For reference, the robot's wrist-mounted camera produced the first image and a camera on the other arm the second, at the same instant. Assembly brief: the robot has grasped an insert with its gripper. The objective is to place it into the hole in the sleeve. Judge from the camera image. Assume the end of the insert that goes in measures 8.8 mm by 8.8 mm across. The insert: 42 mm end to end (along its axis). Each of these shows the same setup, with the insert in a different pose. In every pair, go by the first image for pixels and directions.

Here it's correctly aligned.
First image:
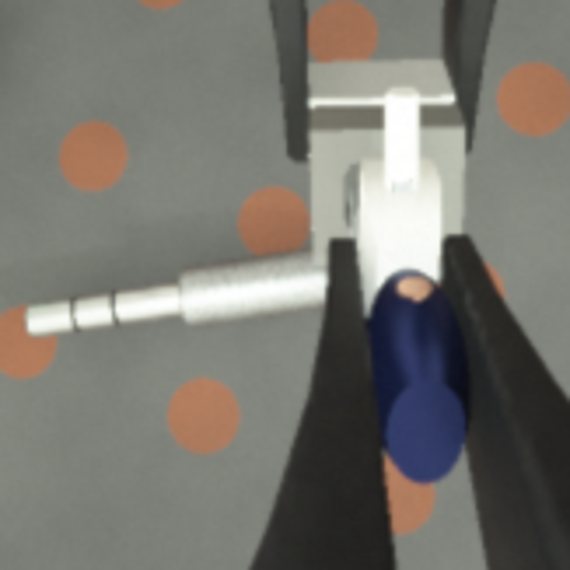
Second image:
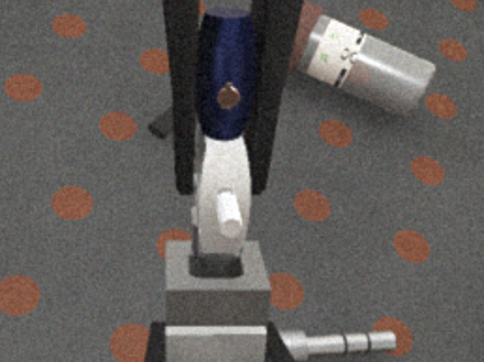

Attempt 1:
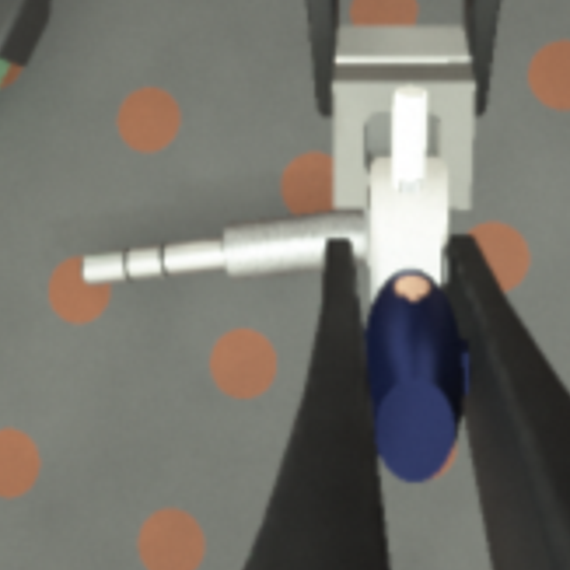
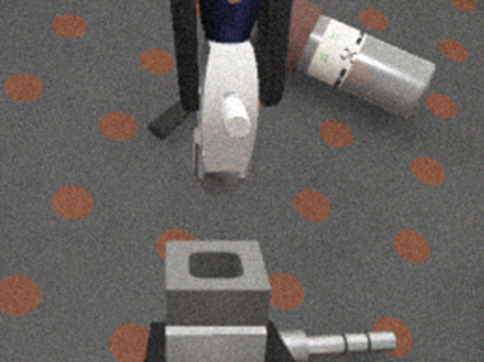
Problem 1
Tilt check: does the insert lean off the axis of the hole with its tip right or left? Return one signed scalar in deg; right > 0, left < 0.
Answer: 0
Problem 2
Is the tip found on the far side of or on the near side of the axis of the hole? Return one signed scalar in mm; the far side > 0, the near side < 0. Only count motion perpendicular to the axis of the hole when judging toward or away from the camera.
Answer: 0.1
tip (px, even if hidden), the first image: x=404, y=198
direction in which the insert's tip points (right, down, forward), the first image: [0.06, -0.39, 0.92]
